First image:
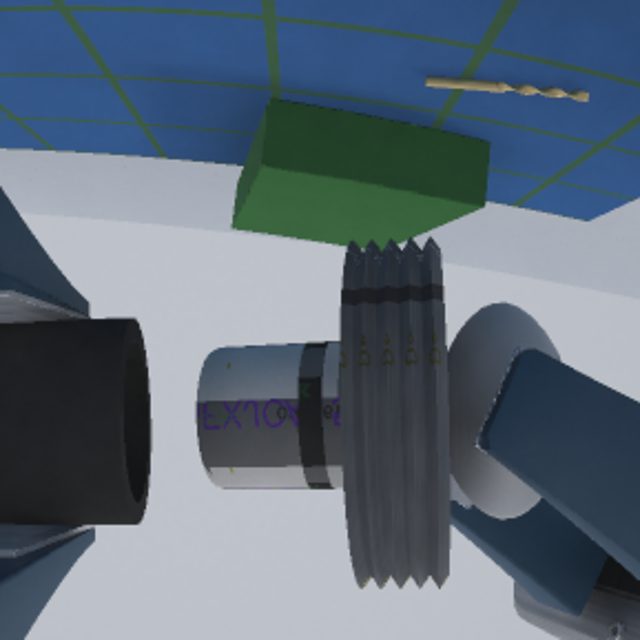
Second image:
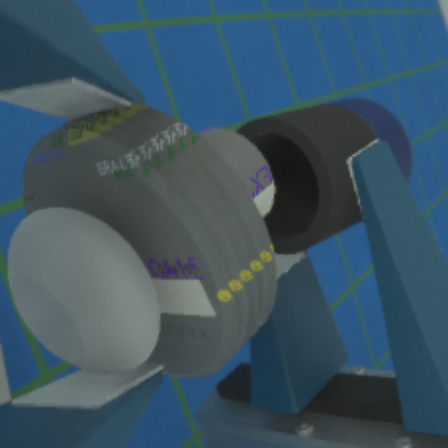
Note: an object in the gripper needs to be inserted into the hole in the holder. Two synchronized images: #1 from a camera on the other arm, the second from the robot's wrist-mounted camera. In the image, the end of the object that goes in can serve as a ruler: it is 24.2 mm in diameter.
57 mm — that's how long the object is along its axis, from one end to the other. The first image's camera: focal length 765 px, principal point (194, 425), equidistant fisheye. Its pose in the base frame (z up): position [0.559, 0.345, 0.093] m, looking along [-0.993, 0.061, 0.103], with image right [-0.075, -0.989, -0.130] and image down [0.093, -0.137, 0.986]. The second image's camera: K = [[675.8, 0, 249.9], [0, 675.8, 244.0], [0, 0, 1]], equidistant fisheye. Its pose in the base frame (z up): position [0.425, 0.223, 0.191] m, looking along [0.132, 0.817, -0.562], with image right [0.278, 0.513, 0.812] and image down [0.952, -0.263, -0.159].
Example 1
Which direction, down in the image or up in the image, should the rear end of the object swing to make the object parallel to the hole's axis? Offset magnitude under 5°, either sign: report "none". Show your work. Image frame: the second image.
Leading end at (231, 174)
50 mm back along its center line: (72, 299)
If it were straight, that would be at (48, 235)
The difference has a component of 68.8 px down in the image
At about 5.55 px/mm, that's 68.8 / 5.55 = 12.4 mm
Its rear end leans asin(12.4 / 50) = 14° that way, so its leading end points up in the image
So: Up
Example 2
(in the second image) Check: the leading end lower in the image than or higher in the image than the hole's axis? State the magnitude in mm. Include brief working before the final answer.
Leading end at (231, 174), hole at (272, 187)
Gap along the axis ≈ 13.0 mm
Pushed straight in, it lands at (267, 163)
Its miss has a component of 24.6 px up in the image
Scale that way ≈ 4.15 px/mm
Offset = 24.6 / 4.15 = 5.9 mm
So: Higher, 5.9 mm
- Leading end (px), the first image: (217, 418)
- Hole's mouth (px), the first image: (137, 420)
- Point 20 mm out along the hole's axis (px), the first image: (259, 418)
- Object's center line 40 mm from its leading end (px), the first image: (455, 411)
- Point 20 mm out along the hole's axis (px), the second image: (217, 207)
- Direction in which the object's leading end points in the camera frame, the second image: [0.56, -0.52, 0.64]
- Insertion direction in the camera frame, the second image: [0.63, -0.29, 0.72]
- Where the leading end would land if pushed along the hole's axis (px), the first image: (142, 419)
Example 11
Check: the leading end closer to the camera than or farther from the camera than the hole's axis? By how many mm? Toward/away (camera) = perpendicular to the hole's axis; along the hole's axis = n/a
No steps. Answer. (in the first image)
Farther, 6.0 mm
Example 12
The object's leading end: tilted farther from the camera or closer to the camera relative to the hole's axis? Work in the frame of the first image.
Farther
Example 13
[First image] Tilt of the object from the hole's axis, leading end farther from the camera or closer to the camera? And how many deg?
Farther, 15°
